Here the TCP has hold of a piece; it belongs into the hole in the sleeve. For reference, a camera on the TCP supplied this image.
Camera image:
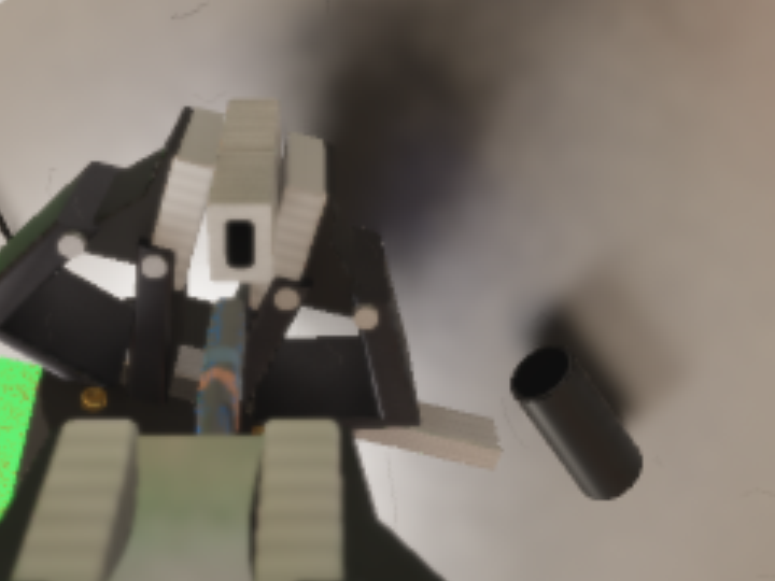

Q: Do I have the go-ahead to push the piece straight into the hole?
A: Yes. It's lined up and straight, so slide it straight in.
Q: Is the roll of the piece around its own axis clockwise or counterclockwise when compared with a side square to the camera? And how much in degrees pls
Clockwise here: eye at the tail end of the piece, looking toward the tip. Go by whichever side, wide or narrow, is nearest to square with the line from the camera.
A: 7.8° counterclockwise
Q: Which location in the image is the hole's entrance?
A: [239, 244]
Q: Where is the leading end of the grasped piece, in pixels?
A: [229, 322]
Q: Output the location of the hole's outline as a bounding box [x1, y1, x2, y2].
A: [223, 219, 255, 268]
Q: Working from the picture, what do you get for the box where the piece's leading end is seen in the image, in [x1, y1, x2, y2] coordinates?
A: [213, 297, 245, 346]
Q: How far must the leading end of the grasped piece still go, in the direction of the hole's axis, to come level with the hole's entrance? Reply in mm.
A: 16.9 mm
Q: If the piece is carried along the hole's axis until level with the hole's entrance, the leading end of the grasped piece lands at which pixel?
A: [239, 244]
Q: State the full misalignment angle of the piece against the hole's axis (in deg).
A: 0.0
